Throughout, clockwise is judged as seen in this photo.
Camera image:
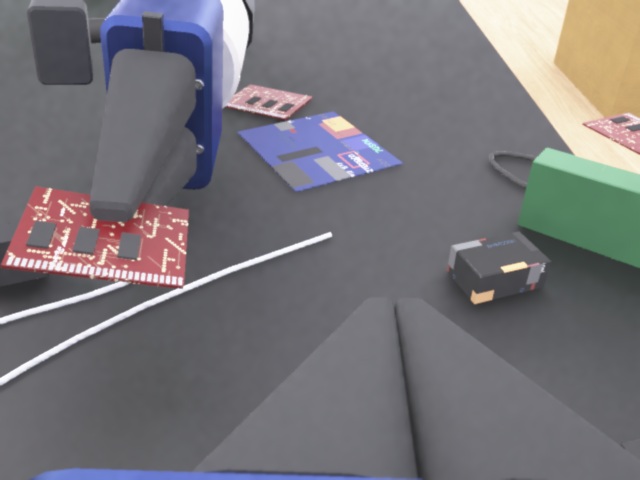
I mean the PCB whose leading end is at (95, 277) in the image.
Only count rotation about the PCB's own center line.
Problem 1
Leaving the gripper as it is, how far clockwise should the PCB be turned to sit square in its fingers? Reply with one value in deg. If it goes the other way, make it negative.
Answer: -10

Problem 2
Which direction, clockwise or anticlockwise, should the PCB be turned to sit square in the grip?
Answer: anticlockwise
